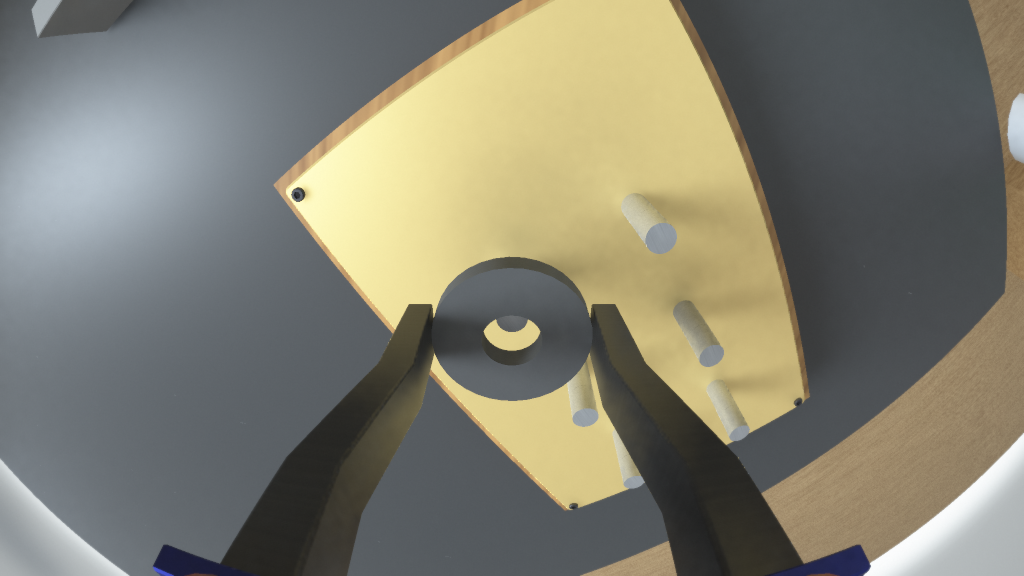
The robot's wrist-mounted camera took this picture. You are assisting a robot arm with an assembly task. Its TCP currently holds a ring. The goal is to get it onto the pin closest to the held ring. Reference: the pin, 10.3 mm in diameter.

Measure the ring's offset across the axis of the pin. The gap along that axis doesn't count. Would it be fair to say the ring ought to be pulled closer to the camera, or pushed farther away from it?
pulled
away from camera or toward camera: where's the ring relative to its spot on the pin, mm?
away from camera, 2 mm
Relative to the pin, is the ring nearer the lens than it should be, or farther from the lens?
Farther
